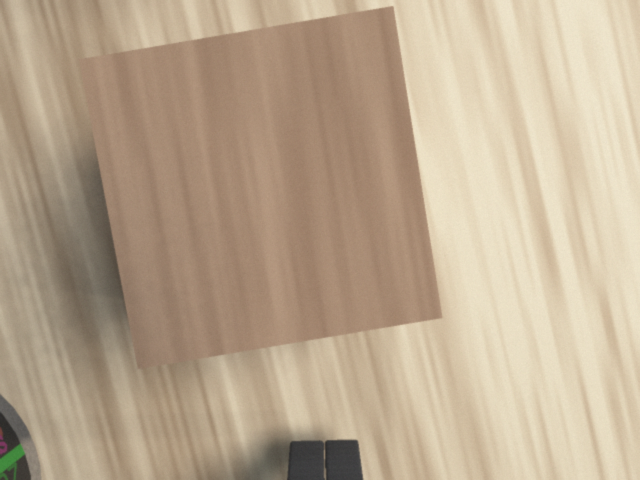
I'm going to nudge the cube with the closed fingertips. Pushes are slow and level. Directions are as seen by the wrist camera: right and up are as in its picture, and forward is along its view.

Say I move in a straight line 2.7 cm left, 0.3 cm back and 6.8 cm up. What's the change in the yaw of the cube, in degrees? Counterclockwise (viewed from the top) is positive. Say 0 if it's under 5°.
-26

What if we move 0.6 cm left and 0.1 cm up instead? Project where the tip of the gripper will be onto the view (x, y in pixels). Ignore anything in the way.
(303, 446)

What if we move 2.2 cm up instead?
(324, 369)
